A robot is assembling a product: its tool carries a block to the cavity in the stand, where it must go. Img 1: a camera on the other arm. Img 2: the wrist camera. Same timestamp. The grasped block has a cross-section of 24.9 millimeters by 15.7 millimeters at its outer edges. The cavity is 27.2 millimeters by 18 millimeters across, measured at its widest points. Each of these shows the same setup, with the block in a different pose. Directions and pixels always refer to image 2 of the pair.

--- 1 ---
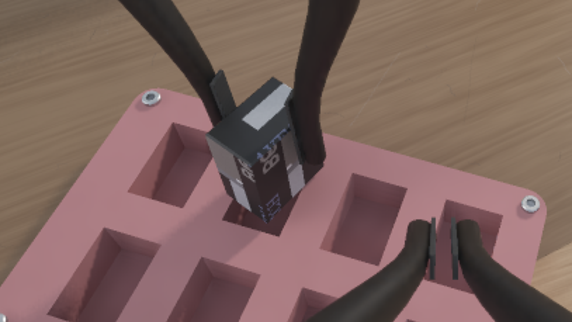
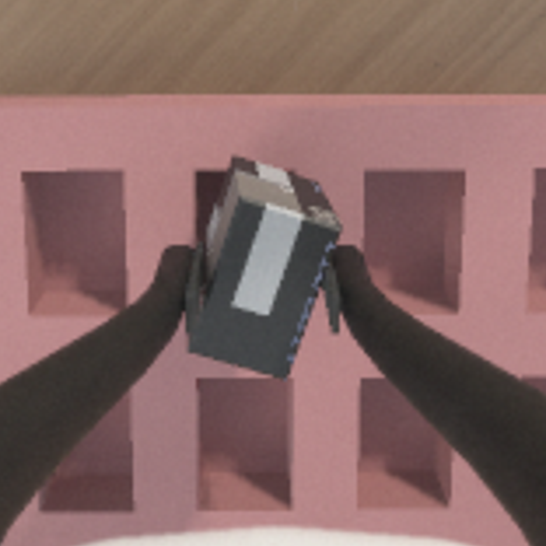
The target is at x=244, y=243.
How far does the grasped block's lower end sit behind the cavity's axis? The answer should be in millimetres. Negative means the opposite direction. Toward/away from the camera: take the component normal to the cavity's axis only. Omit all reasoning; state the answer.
-3
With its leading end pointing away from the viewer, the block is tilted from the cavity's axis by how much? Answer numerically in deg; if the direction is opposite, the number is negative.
0

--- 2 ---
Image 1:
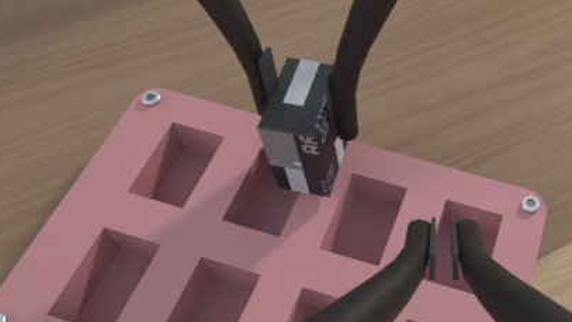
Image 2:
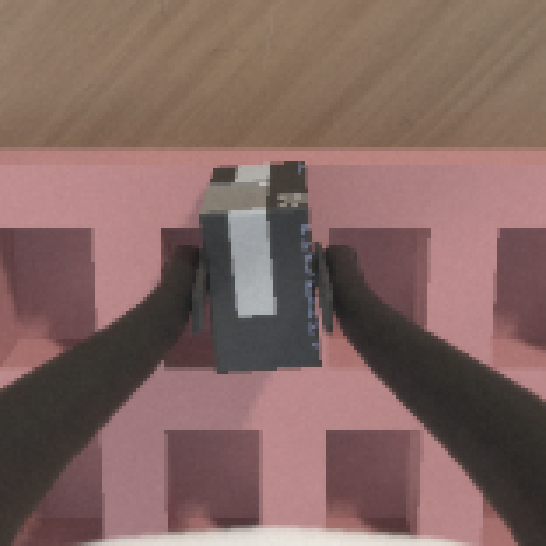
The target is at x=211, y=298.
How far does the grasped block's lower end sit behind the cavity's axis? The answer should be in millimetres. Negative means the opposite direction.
-14
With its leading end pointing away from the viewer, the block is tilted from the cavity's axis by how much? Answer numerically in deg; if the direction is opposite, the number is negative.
-1

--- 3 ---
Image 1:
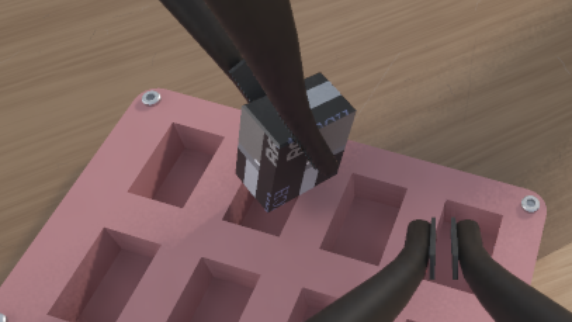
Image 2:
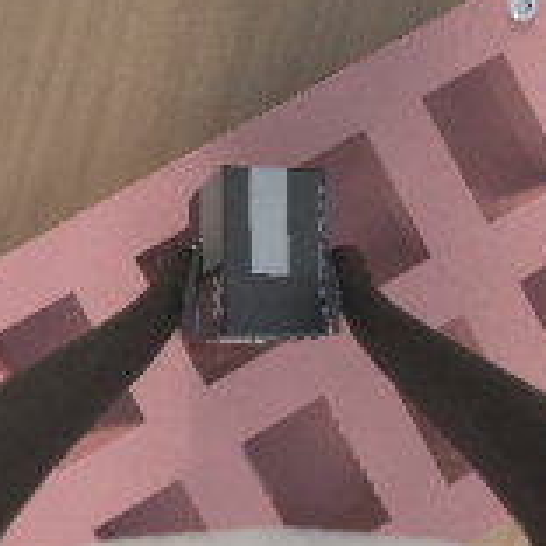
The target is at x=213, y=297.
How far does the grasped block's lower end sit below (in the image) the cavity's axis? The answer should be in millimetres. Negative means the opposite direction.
-5
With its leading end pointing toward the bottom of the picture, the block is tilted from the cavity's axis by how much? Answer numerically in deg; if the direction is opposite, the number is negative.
12

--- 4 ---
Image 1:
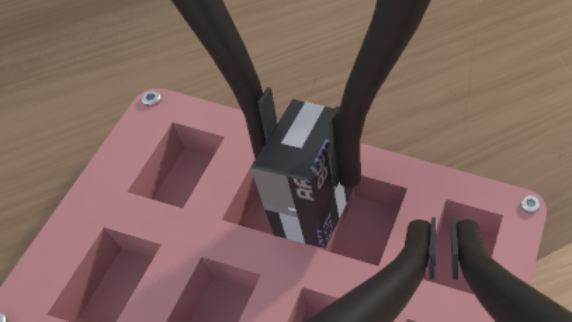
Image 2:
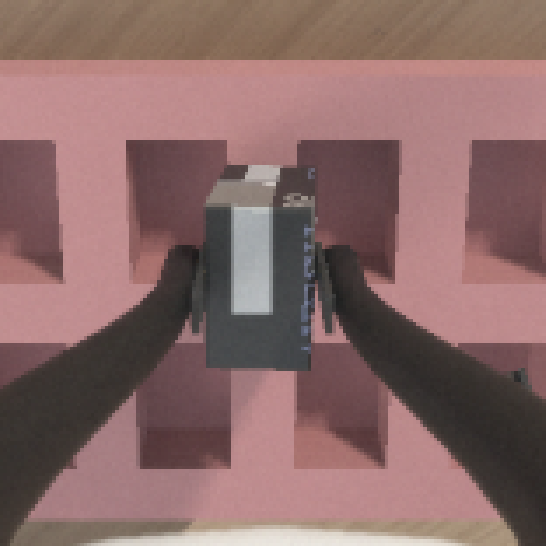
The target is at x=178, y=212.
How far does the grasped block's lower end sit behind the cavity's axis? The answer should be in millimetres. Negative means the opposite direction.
1
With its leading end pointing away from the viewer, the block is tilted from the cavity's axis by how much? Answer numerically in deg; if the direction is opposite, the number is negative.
5

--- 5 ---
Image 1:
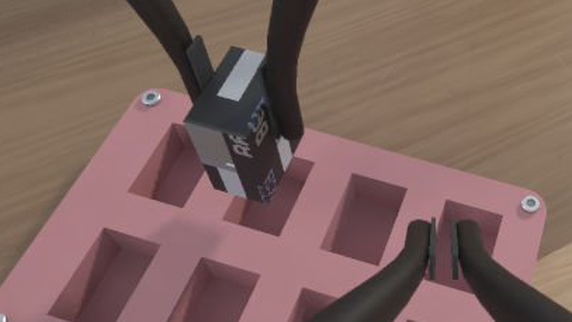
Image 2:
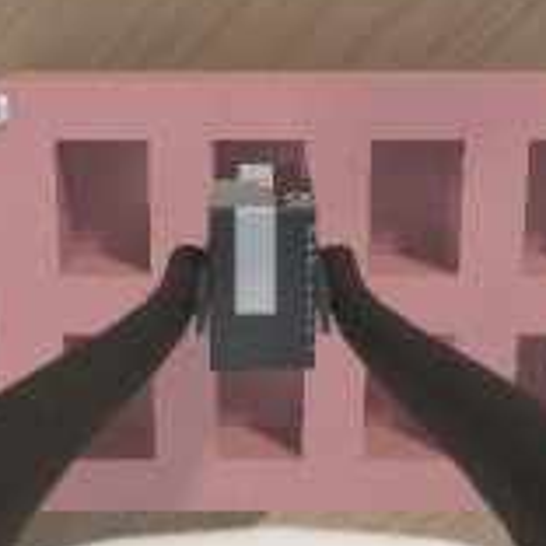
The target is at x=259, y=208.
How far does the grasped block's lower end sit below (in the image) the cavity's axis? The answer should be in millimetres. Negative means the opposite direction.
0
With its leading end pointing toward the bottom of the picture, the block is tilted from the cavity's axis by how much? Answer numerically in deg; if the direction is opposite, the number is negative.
0
